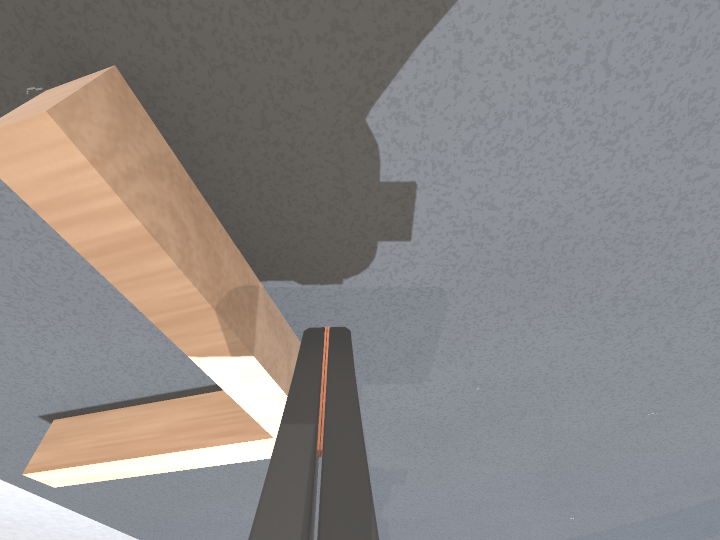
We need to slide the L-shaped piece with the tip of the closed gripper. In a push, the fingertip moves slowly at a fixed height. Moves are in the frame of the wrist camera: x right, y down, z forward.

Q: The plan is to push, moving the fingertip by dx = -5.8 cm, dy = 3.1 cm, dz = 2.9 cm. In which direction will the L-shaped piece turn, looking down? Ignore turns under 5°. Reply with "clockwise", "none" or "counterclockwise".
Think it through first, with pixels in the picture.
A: The push goes from (327, 330) to (190, 398).
In the picture, it goes mostly left.
The center of mass is at (194, 386). Projected to the push's height, it's at (190, 398).
The push's line passes through the center of mass.
Pushing left, through the center of mass, slides it with almost no turn.
Answer: none

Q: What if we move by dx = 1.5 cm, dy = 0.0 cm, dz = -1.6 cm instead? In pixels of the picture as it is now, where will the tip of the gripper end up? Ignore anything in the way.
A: (374, 340)
